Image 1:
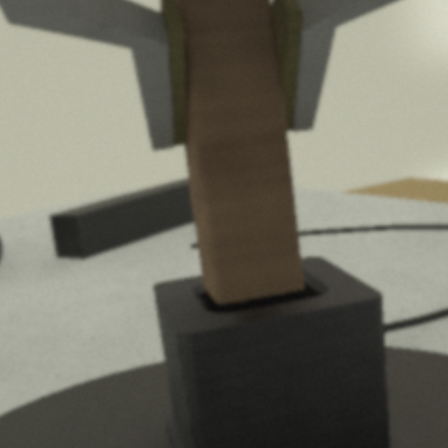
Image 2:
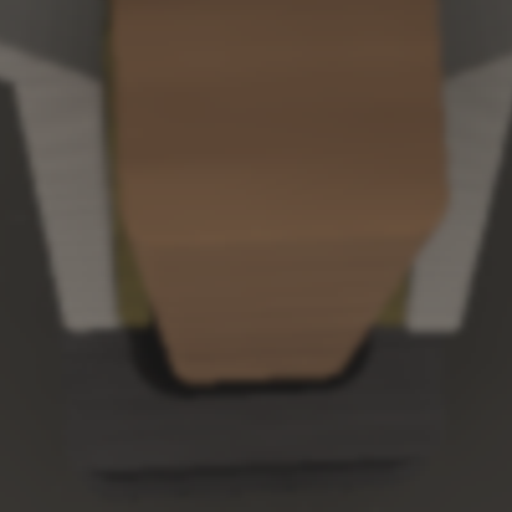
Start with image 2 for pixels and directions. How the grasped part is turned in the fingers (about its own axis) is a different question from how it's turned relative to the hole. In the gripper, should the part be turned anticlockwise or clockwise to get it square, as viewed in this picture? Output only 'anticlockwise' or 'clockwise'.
clockwise
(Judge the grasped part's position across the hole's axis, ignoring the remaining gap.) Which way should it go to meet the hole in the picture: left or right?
Left
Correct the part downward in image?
No
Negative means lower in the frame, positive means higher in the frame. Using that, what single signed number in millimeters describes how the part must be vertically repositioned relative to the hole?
+1.8 mm
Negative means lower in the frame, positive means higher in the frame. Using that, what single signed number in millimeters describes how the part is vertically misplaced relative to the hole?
-1.8 mm
